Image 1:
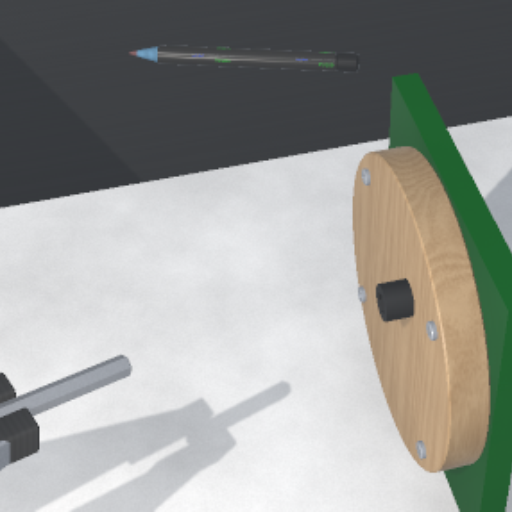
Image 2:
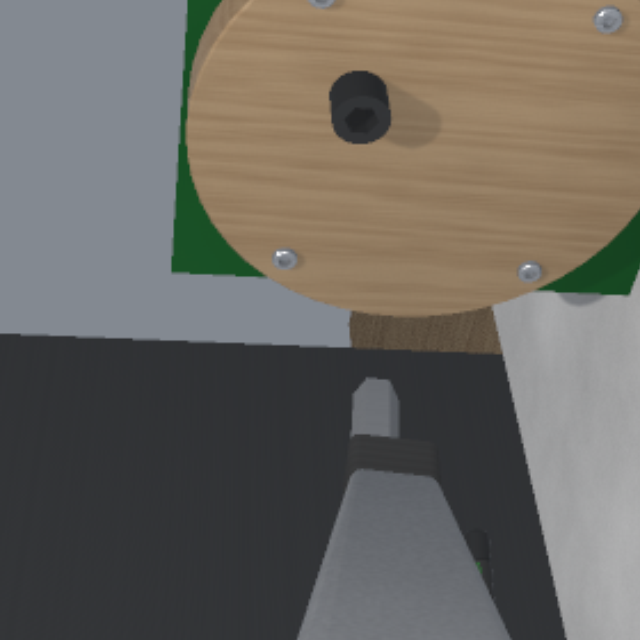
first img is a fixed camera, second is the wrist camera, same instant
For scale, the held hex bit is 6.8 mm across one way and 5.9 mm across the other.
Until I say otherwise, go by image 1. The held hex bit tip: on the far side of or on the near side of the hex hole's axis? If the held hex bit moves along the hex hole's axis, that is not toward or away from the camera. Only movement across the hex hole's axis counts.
Near side

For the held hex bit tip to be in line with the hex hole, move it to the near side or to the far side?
Far side

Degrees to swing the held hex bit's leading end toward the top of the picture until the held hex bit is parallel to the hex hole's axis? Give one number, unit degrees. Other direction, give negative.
-10

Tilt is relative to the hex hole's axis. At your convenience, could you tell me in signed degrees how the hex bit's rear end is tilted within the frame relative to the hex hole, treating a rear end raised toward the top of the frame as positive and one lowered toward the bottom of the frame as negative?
-10°

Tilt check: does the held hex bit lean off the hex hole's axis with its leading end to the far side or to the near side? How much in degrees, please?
Far side, 20°

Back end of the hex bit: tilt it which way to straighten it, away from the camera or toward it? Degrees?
Away from the camera, 20°

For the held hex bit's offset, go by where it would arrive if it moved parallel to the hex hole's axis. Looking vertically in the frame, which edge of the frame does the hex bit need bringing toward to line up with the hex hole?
The top edge
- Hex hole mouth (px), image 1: (381, 303)
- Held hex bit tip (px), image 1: (127, 364)
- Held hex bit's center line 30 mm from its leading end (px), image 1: (30, 404)
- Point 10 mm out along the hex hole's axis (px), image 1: (350, 309)
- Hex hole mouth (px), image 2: (361, 120)
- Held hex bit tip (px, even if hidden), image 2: (375, 395)
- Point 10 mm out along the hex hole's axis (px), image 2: (365, 150)
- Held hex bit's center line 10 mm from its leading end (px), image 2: (375, 427)
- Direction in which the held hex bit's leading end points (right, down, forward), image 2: [0.00, -0.32, 0.95]
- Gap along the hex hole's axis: 80.4 mm
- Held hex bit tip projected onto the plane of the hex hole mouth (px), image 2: (342, 86)
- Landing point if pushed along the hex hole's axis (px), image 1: (389, 310)

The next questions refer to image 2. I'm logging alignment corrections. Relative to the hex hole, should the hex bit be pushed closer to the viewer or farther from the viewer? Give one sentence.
It should be pushed farther from the viewer.

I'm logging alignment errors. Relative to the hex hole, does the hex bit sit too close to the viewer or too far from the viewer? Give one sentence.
It sits too close to the viewer.
